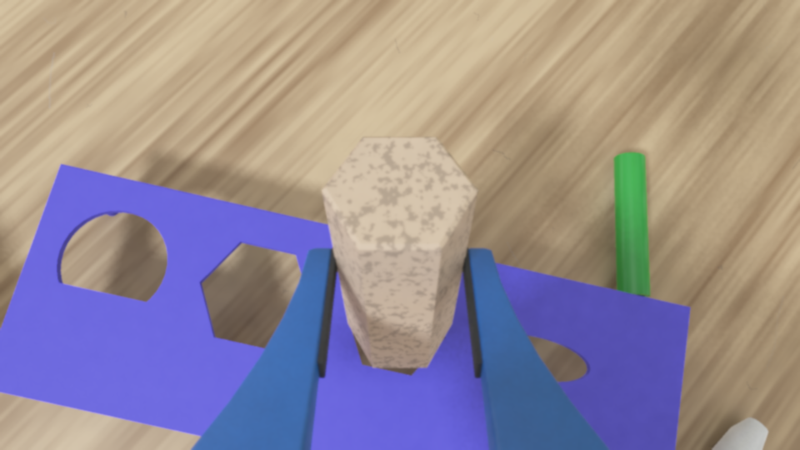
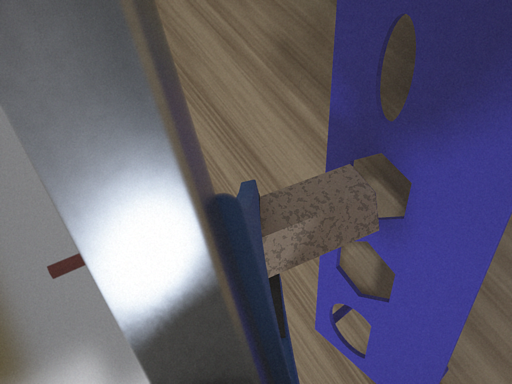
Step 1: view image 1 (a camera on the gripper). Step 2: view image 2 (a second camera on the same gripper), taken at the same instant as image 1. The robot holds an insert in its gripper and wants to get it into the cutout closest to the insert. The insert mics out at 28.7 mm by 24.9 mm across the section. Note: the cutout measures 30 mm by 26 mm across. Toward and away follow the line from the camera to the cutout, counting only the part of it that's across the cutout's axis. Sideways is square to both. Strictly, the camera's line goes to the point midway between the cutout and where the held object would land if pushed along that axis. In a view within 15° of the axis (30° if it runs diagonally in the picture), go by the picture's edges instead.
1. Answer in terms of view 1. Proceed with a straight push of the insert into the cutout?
Not yet. Tilt the insert's back end 4° to the right and 18° toward the bottom of the picture, pivoting on its tip. Twist it 12° clockwise, as seen from its back end. Then push it straight in.
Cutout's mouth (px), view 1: [396, 326]
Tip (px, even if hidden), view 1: [400, 324]
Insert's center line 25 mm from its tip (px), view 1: [400, 286]
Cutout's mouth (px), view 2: [375, 188]
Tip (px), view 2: [356, 199]
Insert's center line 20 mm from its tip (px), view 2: [308, 218]
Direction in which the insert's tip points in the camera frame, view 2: [0.92, -0.33, 0.22]
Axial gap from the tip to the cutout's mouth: 12.4 mm
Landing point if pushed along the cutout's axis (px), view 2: [375, 188]
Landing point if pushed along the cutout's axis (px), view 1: [397, 326]
